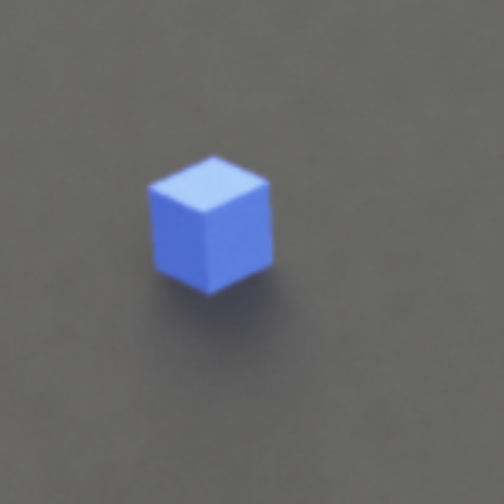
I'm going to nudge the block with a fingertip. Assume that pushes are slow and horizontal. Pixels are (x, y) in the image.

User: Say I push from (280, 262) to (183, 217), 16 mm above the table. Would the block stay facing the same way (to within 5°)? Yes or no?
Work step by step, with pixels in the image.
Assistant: In the image, it goes mostly left.
The center of mass is at (211, 225). Projected to the push's height, it's at (210, 212).
The push's line passes below the center of mass.
Pushing left, below the center of mass, turns it clockwise.
Answer: No
